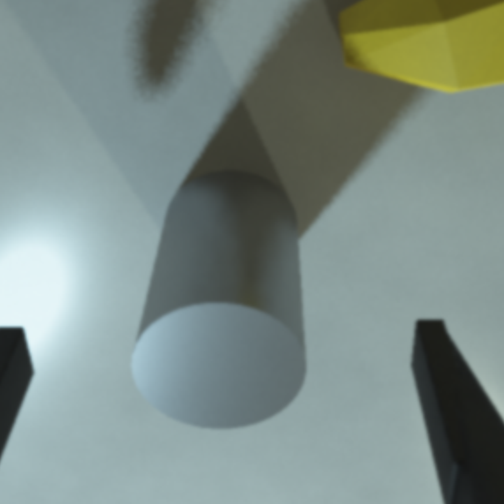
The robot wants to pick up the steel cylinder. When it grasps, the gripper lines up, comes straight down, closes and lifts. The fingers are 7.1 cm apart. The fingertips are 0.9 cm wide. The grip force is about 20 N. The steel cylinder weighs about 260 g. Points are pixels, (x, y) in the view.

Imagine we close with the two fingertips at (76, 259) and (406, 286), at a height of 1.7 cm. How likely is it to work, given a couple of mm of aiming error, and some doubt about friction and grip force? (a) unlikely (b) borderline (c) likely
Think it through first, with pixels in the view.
Way in: clear.
The fingers overlap it by 2.5 cm from their tips.
Width at the pads: 3.1 cm
Once gripped, the pads press on it head-on.
Weight: about 260 g
Center of mass: (226, 288), 0.1 cm horizontally from the middle of where it's gripped
The pads can hold that.
Answer: c
